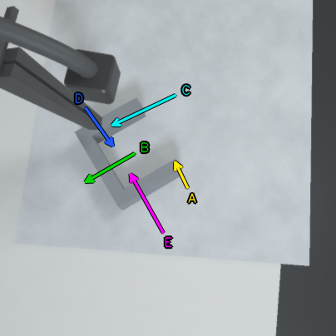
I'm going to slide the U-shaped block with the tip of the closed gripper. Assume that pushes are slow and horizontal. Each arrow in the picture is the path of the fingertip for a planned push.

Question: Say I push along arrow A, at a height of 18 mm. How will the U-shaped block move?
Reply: It slides, and turns counterclockwise by about 15° (seen from above).
